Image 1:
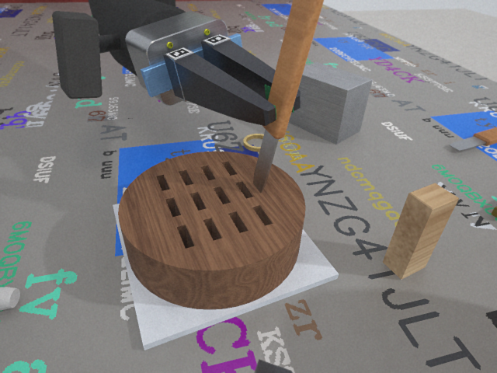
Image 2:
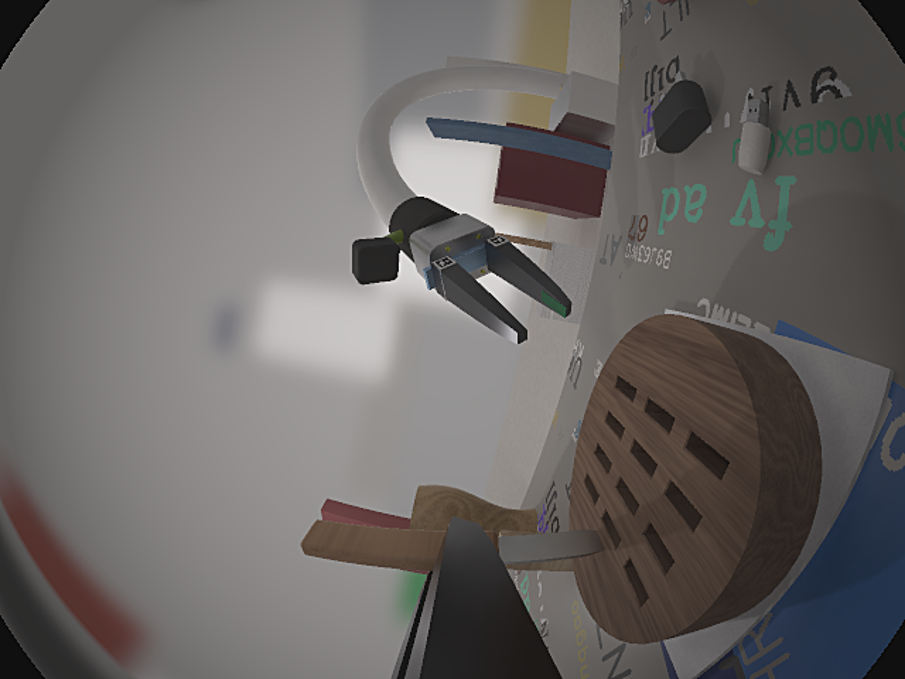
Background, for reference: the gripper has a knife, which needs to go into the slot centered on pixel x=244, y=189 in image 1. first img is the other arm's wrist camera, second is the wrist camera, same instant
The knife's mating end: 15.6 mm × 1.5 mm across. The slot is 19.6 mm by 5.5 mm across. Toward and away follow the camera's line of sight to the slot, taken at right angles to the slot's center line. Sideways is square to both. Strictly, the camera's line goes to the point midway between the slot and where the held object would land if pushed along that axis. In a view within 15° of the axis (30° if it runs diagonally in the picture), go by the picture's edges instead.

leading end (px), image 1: (257, 188)
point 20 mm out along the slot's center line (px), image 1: (245, 165)
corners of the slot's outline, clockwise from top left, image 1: (235, 182), (242, 180), (253, 196), (246, 198)
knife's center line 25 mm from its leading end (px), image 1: (265, 157)
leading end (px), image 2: (600, 539)
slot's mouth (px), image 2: (610, 528)
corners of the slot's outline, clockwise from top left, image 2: (605, 509), (620, 539), (615, 549), (601, 519)
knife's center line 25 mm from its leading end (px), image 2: (543, 547)
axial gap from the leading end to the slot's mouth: 0.2 mm
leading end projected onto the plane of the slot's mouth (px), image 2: (600, 539)
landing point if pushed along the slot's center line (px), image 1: (257, 188)
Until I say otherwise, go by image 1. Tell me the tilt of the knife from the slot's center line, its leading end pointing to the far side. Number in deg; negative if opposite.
-5
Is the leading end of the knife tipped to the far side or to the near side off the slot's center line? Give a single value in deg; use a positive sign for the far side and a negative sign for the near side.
-5
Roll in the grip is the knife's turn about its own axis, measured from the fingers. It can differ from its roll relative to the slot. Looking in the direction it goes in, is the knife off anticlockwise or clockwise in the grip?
clockwise
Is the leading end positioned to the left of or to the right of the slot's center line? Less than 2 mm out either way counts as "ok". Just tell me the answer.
right
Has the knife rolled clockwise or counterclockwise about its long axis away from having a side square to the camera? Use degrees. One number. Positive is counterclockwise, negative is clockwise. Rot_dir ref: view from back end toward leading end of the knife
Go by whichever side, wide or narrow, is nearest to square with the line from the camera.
35
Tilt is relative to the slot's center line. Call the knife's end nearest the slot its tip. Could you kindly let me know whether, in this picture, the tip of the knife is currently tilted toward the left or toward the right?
The tip is tilted toward the left.
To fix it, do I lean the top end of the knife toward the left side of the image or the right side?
Left side
